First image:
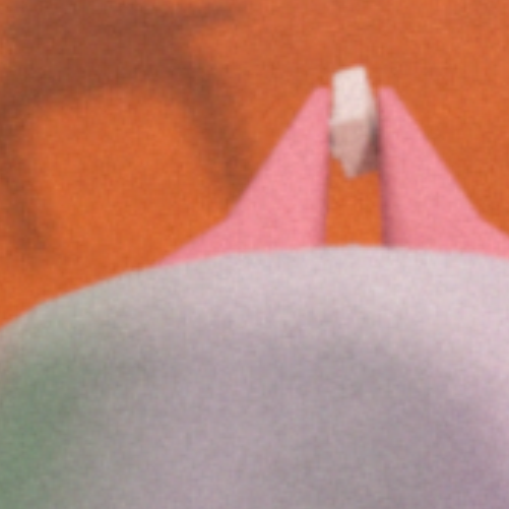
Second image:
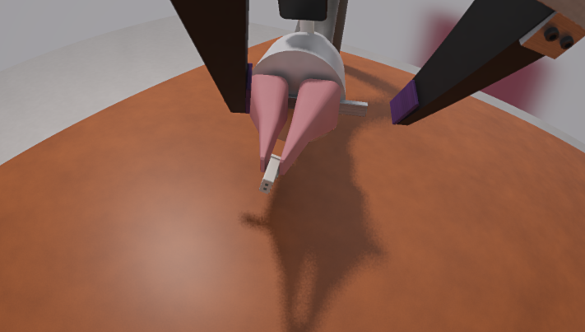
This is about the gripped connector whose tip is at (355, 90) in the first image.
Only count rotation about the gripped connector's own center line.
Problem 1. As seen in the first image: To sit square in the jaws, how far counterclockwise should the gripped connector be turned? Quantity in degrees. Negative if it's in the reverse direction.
-17

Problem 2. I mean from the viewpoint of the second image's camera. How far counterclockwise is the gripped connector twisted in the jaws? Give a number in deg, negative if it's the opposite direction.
-17

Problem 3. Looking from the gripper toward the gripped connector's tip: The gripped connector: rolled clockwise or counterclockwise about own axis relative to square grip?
counterclockwise

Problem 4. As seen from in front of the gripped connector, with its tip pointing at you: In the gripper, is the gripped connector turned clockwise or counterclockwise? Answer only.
clockwise
